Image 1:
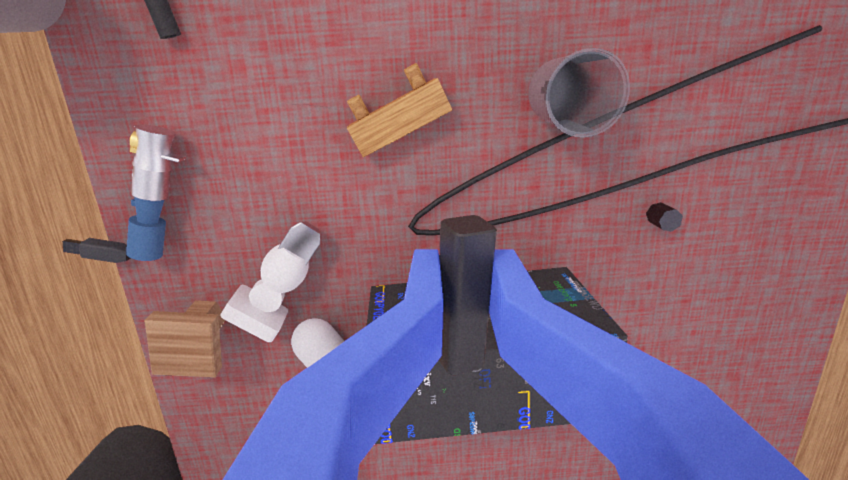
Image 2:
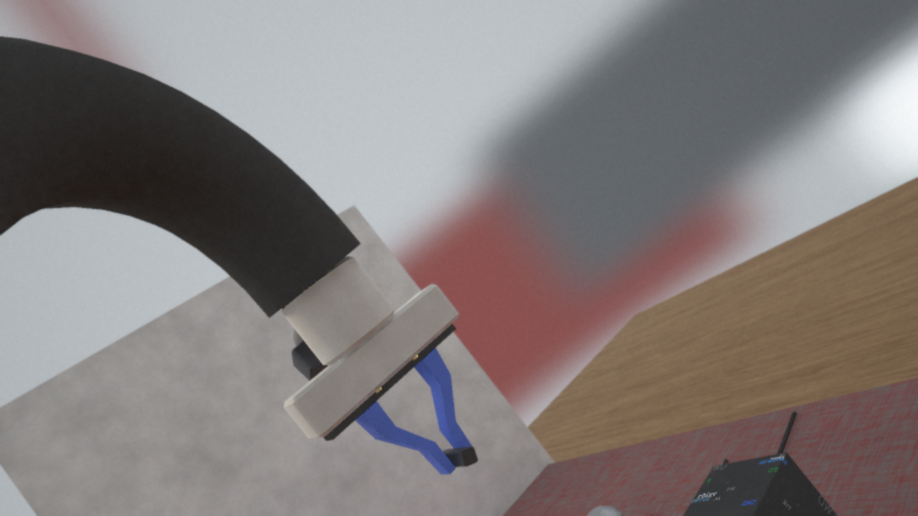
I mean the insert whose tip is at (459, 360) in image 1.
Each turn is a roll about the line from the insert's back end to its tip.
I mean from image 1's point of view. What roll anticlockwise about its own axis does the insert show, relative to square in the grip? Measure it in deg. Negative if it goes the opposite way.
22
